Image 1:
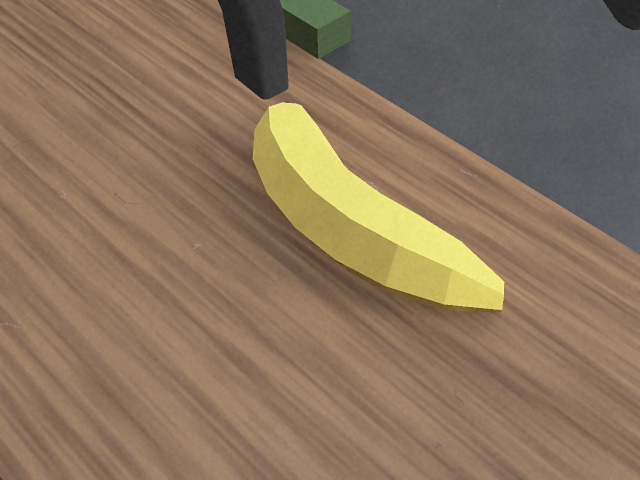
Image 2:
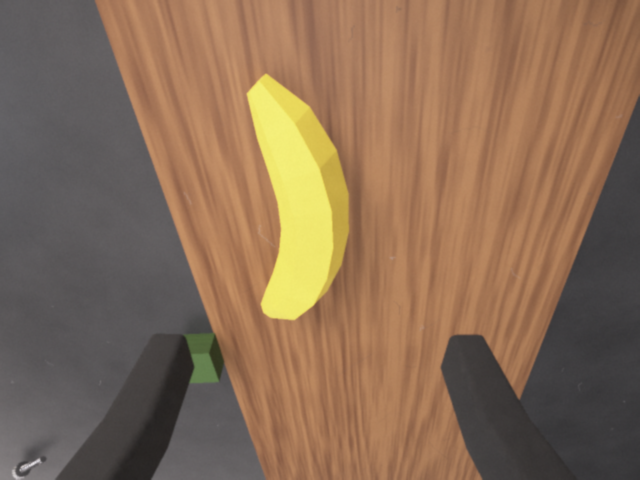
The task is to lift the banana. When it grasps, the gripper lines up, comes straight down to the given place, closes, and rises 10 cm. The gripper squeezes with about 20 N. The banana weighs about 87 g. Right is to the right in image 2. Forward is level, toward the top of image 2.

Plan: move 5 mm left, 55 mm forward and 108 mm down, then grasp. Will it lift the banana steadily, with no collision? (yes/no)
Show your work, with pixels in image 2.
Open fingertips: [224, 69] and [389, 70]
Their height above the table: 4 mm
Way in: clear.
The fingers overlap it by 11 mm from their tips.
They meet a corner or a slope.
That's too steep for friction to hold.
Answer: no

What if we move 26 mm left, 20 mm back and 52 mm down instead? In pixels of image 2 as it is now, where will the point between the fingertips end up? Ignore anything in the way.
[257, 284]

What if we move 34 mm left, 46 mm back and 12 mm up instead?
[215, 476]

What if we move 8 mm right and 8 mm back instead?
[346, 370]

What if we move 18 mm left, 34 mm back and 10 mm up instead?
[261, 448]

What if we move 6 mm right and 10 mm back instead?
[337, 375]

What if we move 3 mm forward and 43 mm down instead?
[318, 252]

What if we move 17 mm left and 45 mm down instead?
[272, 256]
